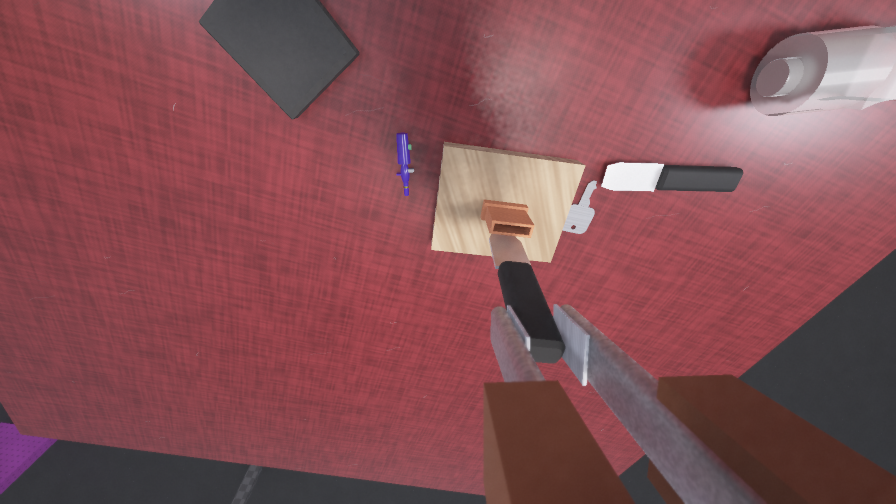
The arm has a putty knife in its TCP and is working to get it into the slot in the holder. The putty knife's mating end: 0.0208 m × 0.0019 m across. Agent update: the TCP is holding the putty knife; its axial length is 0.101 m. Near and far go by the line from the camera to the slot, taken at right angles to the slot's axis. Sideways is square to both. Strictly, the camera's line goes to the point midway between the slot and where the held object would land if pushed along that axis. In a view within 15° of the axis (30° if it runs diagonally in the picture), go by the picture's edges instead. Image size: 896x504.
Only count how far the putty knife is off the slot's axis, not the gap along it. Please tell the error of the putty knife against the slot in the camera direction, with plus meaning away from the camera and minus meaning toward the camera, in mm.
+1.3 mm

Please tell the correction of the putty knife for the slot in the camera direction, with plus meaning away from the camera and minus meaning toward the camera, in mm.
-1.3 mm

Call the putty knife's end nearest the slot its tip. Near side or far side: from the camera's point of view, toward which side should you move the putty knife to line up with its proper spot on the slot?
Near side

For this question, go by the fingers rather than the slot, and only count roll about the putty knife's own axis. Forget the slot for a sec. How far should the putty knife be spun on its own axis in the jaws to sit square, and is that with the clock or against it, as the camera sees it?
8 degrees against the clock

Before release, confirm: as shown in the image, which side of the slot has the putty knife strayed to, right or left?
Left

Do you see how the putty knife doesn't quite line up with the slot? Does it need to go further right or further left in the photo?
It needs to go further right.

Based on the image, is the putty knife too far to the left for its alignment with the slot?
Yes
